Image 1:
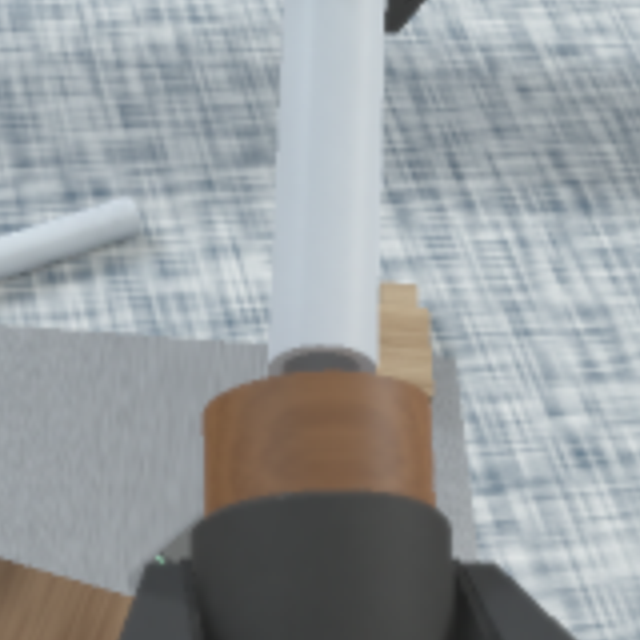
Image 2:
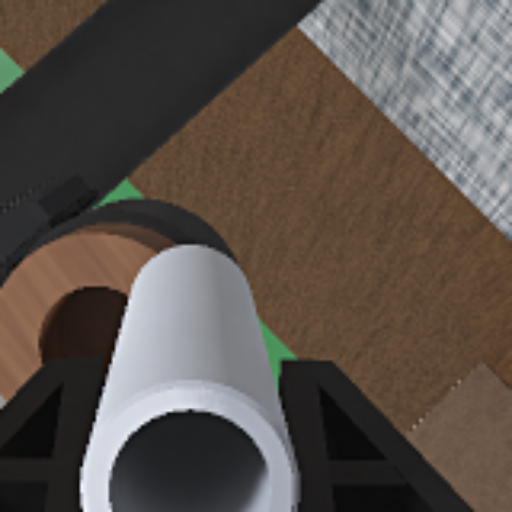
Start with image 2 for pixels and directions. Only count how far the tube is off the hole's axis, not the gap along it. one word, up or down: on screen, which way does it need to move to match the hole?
down
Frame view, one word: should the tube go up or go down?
down
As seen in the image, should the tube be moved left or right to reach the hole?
Left
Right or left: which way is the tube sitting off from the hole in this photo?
right
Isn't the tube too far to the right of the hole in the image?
Yes
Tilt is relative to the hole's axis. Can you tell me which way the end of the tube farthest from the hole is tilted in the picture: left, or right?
Right
